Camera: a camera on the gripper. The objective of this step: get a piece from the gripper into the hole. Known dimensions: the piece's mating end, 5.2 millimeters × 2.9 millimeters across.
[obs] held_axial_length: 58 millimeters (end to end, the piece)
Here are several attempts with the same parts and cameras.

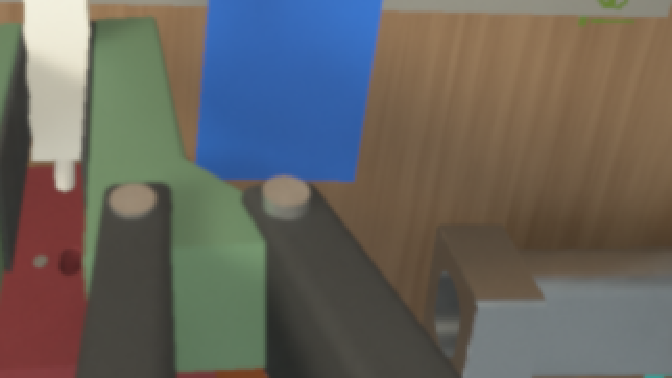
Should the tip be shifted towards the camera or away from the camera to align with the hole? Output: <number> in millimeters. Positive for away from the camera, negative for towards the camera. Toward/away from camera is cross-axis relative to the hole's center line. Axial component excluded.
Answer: -4.4
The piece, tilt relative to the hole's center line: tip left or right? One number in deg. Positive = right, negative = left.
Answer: -3

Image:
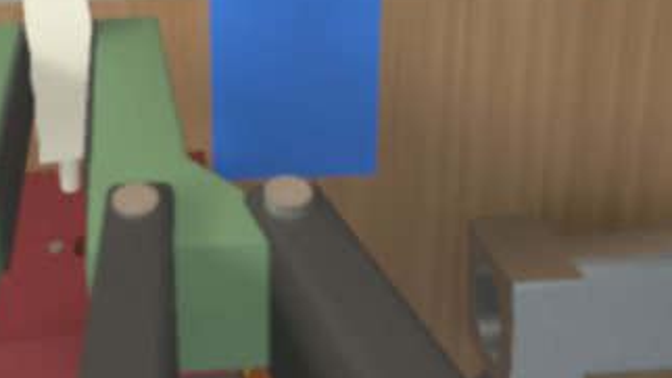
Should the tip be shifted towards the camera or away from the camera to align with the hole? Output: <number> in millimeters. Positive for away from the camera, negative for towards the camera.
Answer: -2.9
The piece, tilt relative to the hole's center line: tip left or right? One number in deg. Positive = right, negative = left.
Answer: -4

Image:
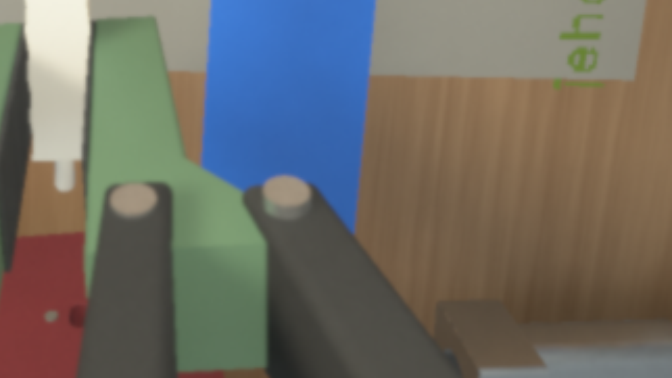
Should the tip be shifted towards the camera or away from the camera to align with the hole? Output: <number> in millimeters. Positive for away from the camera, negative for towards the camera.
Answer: -1.5
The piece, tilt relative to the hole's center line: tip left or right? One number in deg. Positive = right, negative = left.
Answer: -2

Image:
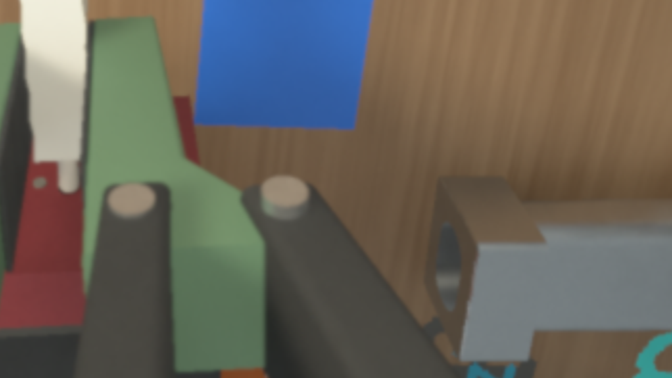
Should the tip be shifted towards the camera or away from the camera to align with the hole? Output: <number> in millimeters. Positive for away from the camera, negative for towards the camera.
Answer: 0.0
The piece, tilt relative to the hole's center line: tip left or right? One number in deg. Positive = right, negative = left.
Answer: 0

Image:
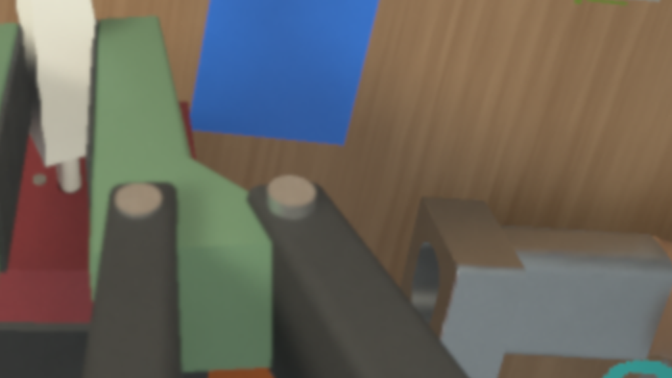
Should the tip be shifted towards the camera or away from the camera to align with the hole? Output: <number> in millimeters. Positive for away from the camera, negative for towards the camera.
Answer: 1.2
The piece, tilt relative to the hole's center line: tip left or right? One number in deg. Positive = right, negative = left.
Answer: 5

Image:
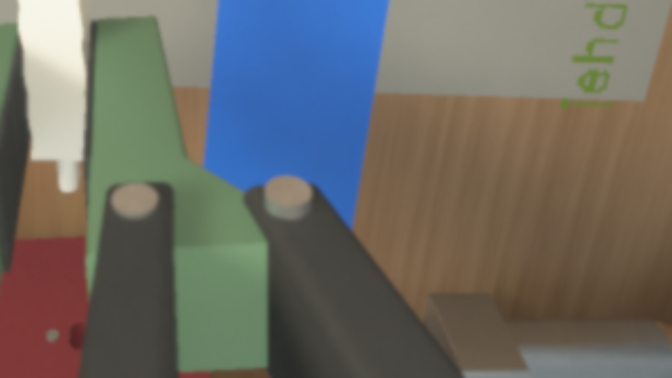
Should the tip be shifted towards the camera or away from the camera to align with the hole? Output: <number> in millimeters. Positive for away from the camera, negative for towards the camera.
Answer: -1.0
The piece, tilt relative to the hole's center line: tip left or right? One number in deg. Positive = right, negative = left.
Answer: 0

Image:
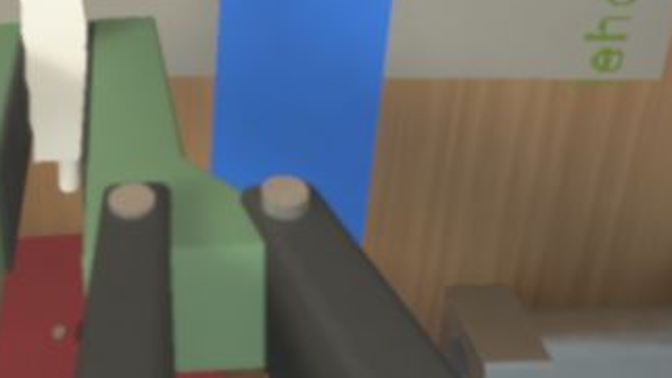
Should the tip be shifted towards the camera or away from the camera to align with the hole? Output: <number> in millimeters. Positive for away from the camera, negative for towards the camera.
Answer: -3.1
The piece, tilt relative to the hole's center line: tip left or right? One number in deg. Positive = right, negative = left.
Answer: -2

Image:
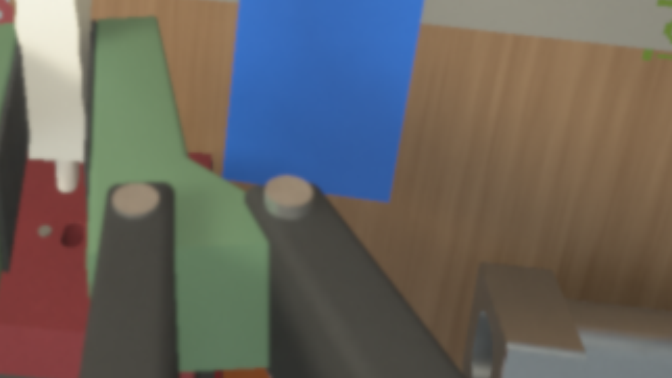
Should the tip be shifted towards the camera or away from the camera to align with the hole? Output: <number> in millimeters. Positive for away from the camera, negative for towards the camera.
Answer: 0.0
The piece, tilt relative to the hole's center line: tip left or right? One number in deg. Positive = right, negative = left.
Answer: 0
